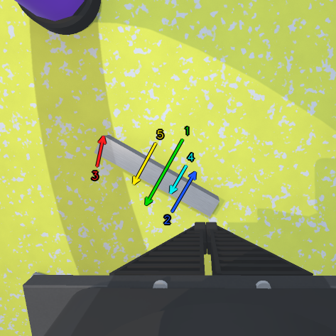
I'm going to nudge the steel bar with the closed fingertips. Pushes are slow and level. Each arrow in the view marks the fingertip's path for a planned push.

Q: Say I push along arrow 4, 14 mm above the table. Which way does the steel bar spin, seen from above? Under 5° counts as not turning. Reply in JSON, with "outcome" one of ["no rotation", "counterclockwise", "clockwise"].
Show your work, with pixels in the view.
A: The push goes from (185, 166) to (170, 192).
In the view, it goes mostly down.
The center of mass is at (159, 175).
The push's line passes right of the center of mass.
Pushing down, right of the center of mass, turns it clockwise.
Answer: {"outcome": "clockwise"}
